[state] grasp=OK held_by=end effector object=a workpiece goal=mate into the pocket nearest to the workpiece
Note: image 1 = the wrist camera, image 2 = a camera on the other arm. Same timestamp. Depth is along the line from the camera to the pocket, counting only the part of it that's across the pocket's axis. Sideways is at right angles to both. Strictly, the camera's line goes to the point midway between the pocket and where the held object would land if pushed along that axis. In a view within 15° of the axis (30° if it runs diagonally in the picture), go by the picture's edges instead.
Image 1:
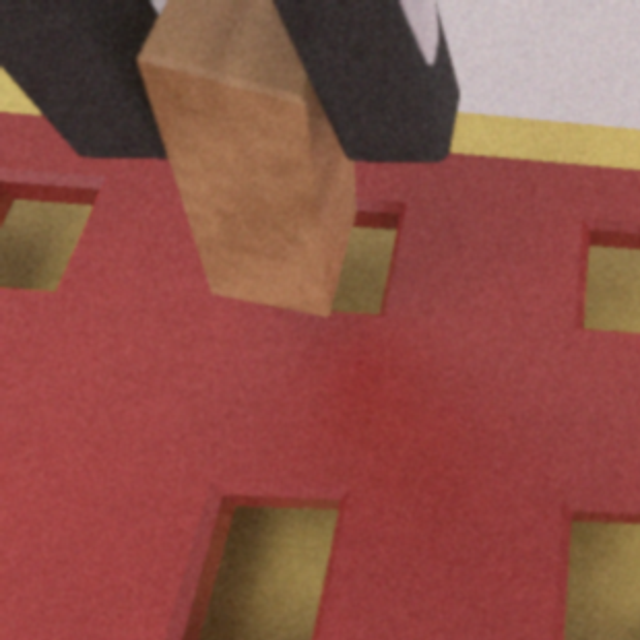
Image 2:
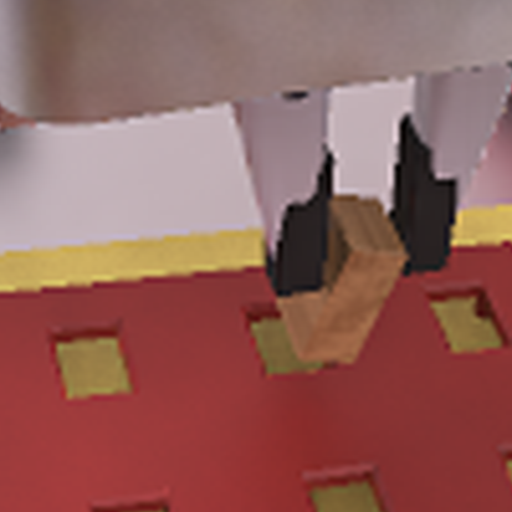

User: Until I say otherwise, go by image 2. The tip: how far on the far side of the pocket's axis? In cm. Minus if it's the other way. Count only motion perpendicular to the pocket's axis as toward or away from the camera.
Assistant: -0.93

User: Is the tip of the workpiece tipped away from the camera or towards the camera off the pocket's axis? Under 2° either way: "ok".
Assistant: Towards

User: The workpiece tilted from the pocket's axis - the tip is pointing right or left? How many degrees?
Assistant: Left, 11.2°

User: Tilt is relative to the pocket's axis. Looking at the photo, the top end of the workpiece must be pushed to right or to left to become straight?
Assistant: left
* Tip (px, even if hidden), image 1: [289, 252]
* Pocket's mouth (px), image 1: [338, 252]
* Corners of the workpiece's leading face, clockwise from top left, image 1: [254, 191], [351, 215], [325, 315], [218, 293]
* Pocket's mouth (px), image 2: [288, 335]
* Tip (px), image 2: [313, 333]
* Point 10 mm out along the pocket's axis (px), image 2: [295, 297]
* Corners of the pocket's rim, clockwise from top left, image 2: [245, 307], [306, 301], [331, 363], [268, 370]
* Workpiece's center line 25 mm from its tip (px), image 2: [364, 226]
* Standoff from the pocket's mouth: 1.12 cm
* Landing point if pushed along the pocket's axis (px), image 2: [304, 375]
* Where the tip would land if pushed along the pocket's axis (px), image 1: [322, 318]

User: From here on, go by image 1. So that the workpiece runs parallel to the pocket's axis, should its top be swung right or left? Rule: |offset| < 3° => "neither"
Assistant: Left

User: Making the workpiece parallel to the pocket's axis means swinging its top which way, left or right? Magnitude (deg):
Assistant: Left, 11.7°

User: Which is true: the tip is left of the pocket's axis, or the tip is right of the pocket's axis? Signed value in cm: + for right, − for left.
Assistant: -0.49
